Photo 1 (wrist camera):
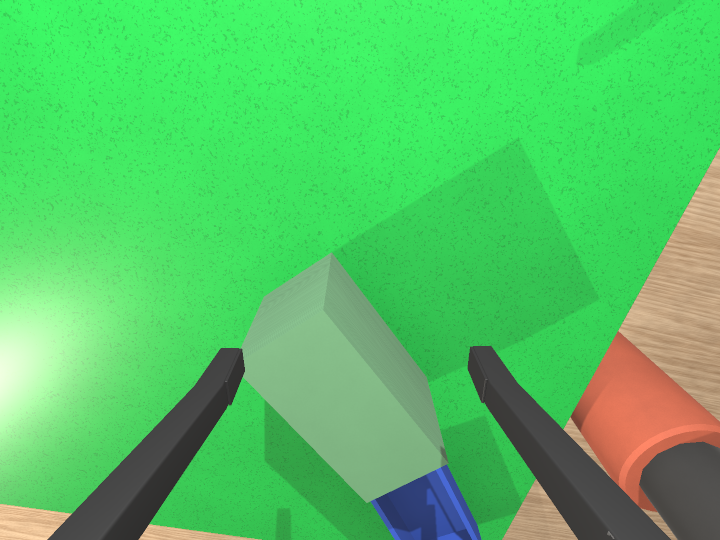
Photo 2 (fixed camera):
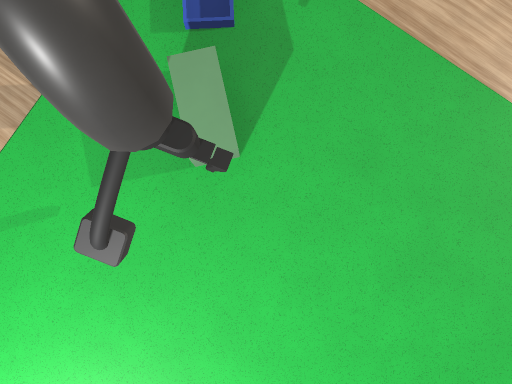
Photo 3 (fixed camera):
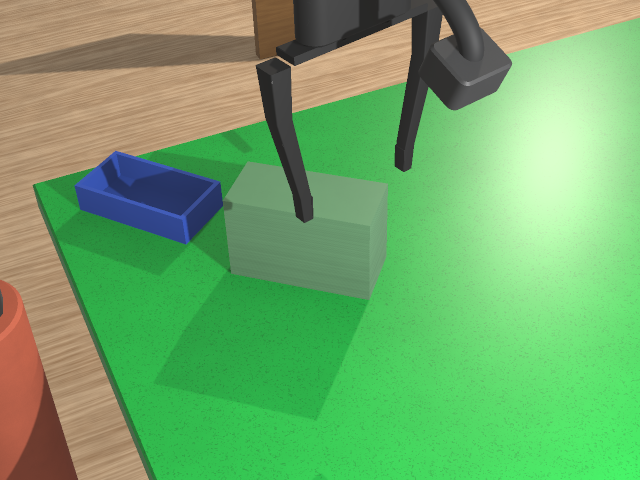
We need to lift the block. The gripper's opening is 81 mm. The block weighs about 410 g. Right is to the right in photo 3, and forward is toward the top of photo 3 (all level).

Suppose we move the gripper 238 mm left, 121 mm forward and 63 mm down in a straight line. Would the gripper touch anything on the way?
No
